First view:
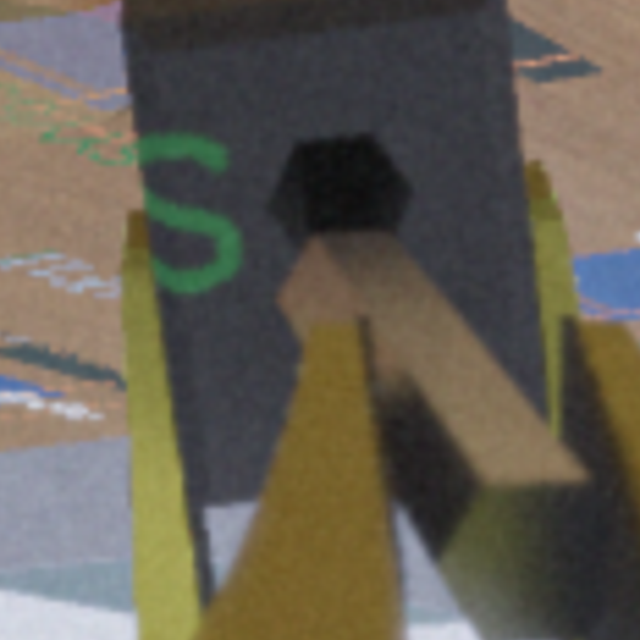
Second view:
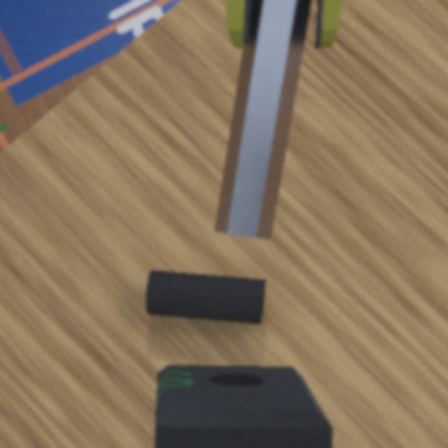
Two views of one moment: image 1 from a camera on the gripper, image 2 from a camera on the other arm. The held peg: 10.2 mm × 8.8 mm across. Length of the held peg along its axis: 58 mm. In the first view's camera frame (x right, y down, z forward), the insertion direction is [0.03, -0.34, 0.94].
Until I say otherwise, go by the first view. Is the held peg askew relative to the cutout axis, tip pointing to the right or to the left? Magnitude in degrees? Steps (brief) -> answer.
Tip at (351, 296)
50 mm back along its center line: (504, 519)
If it were straight, that would be at (385, 581)
The difference has a component of 124.9 px to the right
At about 19.16 px/mm, that's 124.9 / 19.16 = 6.5 mm
Its tail end leans asin(6.5 / 50) = 7° that way, so its tip points to the left
Answer: Left, 7 deg
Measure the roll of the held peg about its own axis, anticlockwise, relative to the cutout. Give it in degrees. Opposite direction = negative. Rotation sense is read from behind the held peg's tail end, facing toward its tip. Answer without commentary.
-7
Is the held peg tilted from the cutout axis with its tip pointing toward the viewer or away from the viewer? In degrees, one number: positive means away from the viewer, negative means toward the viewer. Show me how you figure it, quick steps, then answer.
Tip at (351, 296)
50 mm back along its center line: (504, 519)
If it were straight, that would be at (385, 581)
The difference has a component of 44.4 px toward the viewer
At about 17.68 px/mm, that's 44.4 / 17.68 = 2.5 mm
Its tail end leans asin(2.5 / 50) = 3° that way, so its tip points away from the viewer
Answer: 3
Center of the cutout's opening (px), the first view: (340, 199)
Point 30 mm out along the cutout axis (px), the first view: (354, 320)
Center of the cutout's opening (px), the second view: (236, 379)
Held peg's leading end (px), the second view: (242, 235)
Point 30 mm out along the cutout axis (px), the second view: (243, 212)
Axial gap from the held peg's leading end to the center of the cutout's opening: 25.9 mm
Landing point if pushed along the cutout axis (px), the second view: (236, 379)
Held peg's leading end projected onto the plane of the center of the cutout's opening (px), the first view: (339, 193)
